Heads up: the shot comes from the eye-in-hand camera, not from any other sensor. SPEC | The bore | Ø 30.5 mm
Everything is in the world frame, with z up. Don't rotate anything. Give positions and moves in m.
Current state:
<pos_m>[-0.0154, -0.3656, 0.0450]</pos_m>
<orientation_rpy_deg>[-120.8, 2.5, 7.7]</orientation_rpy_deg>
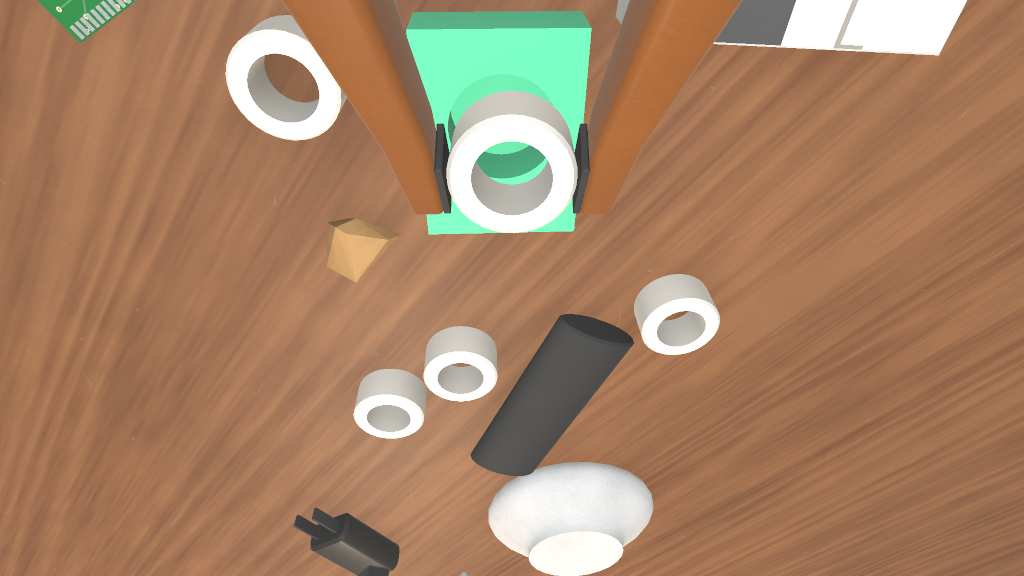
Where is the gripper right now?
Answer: [-0.0154, -0.3656, 0.0450]

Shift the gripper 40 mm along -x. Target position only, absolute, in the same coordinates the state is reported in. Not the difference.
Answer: [-0.0554, -0.3656, 0.0450]
